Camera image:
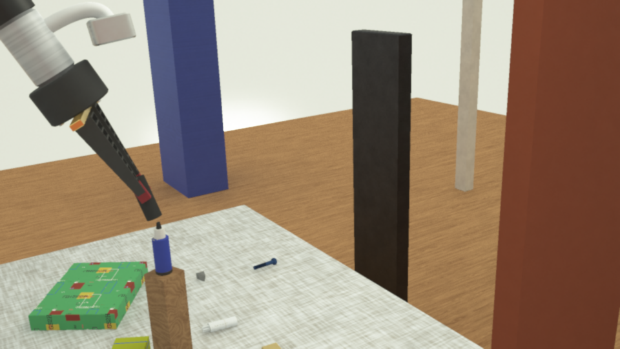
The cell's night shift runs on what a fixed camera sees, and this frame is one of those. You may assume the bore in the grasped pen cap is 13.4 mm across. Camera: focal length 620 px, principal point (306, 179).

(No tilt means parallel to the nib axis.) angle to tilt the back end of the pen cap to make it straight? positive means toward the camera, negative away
+10.5°
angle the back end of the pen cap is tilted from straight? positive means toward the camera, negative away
-10.5°
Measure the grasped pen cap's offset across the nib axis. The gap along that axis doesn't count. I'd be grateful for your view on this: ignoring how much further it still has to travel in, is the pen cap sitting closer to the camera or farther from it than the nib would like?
closer
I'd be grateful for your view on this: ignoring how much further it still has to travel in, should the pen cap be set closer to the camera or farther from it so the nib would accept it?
farther
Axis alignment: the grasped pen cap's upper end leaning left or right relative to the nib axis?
left
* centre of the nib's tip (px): (158, 222)
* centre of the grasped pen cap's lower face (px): (154, 217)
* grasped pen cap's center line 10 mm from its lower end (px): (150, 208)
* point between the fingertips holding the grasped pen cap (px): (146, 195)
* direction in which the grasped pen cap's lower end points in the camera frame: [0.37, 0.91, 0.20]
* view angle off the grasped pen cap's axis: 80.4°
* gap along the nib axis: 16 mm
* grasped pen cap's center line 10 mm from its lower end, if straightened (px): (153, 208)
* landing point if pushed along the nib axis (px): (156, 232)
